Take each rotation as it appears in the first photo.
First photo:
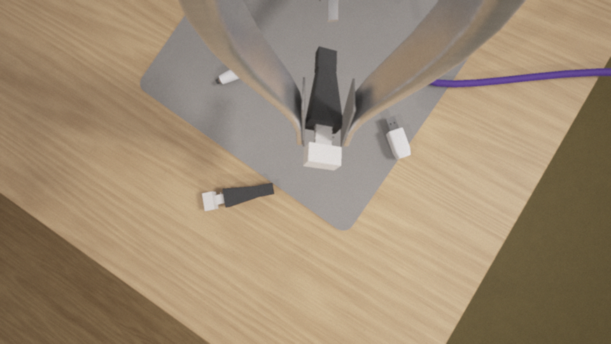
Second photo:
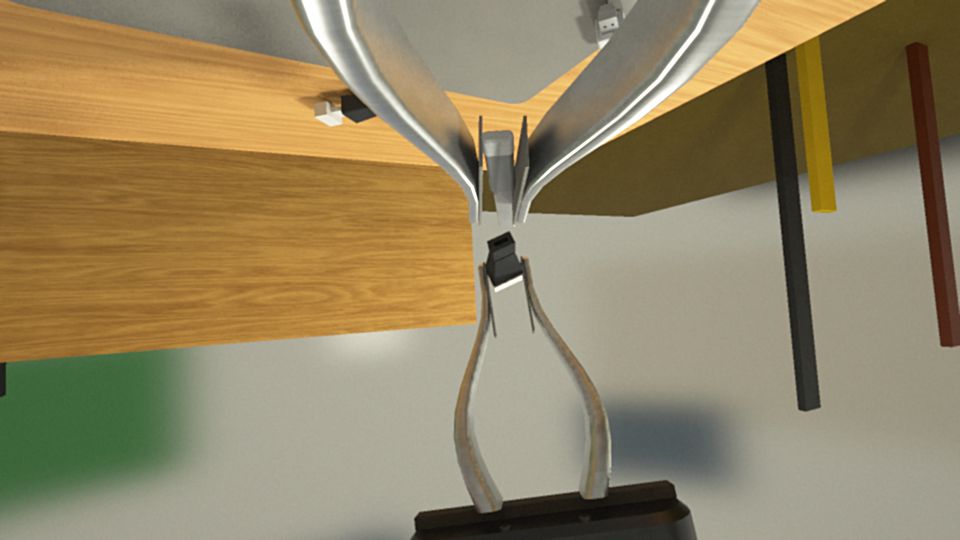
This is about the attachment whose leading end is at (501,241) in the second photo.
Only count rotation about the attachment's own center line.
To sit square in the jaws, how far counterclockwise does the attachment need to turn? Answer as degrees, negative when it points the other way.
17
